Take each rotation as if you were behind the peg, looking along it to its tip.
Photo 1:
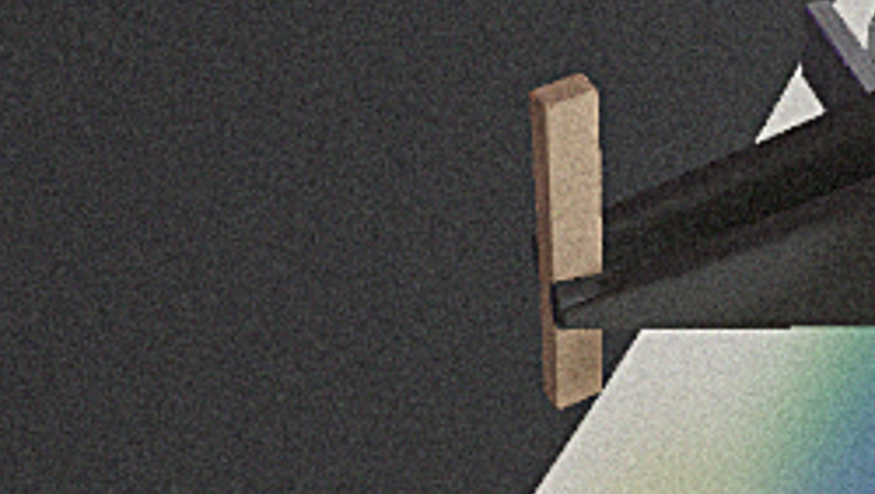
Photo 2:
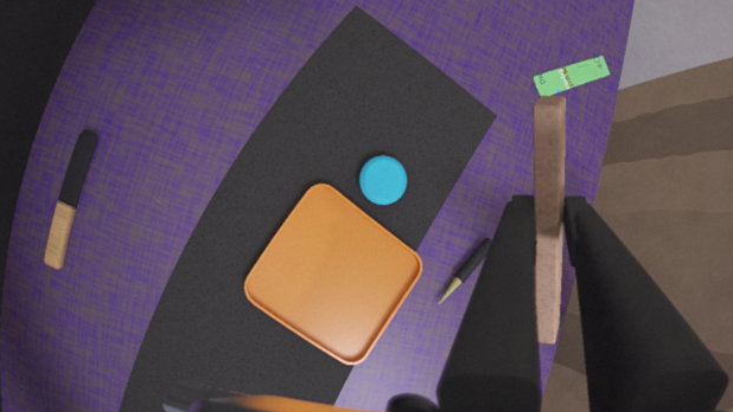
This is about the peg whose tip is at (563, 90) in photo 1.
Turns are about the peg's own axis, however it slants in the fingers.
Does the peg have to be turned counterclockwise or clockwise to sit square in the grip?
counterclockwise
